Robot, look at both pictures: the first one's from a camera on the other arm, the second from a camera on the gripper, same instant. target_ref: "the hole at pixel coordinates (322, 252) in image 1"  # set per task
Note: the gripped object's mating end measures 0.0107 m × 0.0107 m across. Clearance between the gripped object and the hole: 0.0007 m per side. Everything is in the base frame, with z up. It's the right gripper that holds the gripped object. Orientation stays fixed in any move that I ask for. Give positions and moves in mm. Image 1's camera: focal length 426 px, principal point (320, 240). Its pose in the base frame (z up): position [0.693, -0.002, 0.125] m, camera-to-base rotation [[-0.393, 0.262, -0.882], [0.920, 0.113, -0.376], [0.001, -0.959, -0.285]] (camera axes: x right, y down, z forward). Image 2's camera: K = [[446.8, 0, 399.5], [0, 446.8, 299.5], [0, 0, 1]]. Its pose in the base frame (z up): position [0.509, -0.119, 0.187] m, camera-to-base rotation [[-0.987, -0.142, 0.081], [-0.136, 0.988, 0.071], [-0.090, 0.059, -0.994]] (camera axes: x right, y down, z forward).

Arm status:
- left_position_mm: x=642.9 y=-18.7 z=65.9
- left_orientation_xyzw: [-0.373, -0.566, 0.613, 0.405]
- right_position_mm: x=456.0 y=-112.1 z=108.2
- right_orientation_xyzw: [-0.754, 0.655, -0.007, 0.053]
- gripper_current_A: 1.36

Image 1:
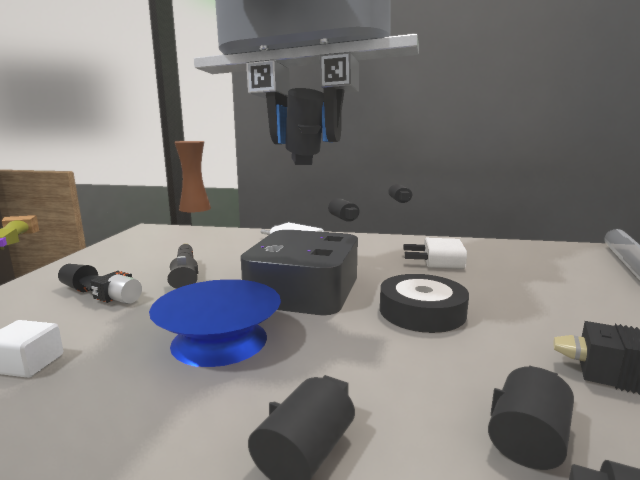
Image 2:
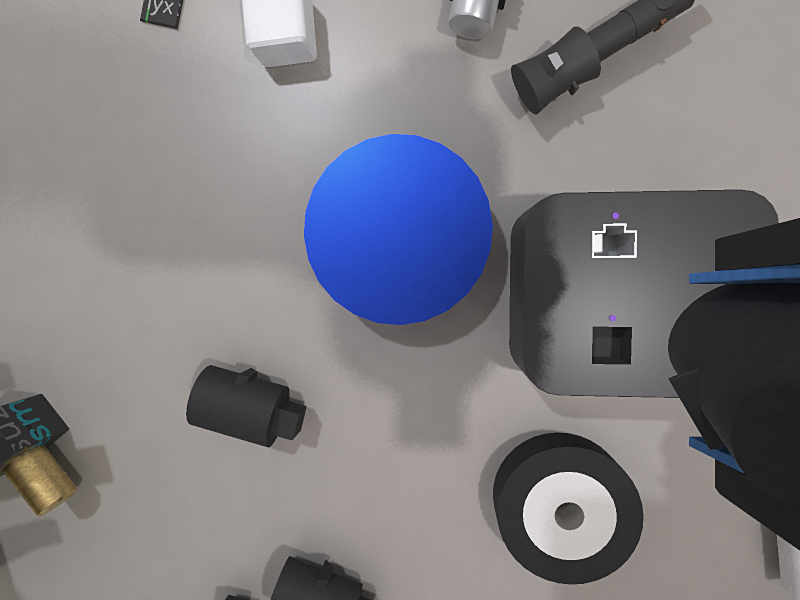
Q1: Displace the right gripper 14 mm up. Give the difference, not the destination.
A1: x=0.0 y=0.0 z=14.0
